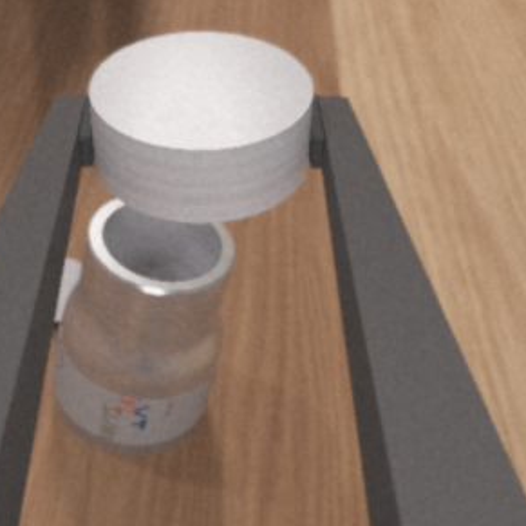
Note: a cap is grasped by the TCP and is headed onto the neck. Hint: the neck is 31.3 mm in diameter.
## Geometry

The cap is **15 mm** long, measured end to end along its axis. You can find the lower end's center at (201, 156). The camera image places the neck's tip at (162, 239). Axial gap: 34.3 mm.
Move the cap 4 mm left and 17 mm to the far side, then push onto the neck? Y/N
No. Swing the cap's upper end 11° right, pivoting on its lower end. Then make that move, and push it straight on.
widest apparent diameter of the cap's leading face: 213 px
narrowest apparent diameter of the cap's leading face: 124 px
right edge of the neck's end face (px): (232, 254)
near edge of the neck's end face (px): (150, 287)
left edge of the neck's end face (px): (92, 223)
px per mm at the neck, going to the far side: 3.1
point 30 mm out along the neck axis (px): (188, 121)
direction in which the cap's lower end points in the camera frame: [0.00, 0.85, 0.53]
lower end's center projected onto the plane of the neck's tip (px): (168, 298)
